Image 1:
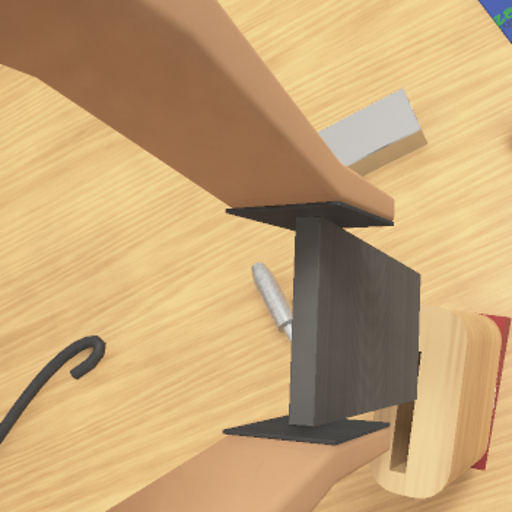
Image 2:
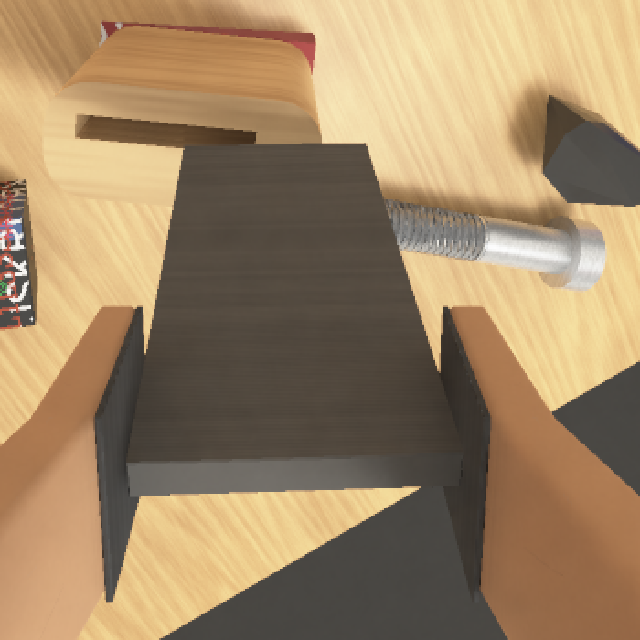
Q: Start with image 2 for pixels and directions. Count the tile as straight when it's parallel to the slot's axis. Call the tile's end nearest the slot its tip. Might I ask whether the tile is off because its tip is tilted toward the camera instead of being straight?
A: Yes
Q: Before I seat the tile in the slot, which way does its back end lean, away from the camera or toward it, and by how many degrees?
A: Away from the camera, by 3.9 degrees.
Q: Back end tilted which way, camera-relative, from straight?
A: Away from the camera.
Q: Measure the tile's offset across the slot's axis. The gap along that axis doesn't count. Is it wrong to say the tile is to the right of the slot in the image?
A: No
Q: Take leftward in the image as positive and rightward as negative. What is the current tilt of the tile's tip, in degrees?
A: 2.3°
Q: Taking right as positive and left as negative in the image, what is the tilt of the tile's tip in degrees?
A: -2.3°
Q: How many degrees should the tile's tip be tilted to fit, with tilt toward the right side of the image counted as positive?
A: 2.3°
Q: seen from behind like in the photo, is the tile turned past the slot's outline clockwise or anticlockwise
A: anticlockwise
